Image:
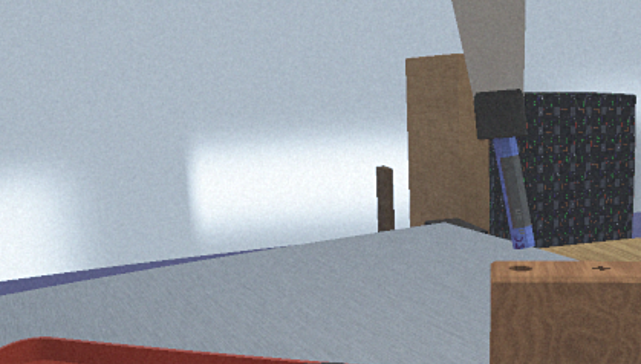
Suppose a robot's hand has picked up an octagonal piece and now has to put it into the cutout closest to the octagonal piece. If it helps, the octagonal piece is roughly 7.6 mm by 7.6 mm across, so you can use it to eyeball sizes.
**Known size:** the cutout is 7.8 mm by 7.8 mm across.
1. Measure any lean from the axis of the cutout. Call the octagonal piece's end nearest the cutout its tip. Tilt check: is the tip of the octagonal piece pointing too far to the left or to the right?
right

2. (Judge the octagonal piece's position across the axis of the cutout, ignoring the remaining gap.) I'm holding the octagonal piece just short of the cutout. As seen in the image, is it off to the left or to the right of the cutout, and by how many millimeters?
To the right, 0.9 mm

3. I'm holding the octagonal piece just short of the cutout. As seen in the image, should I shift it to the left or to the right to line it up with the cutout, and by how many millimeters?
To the left, 0.9 mm

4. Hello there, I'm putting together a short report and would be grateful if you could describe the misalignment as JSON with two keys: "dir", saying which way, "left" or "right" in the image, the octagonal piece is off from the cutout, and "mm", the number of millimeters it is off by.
{"dir": "right", "mm": 0.9}
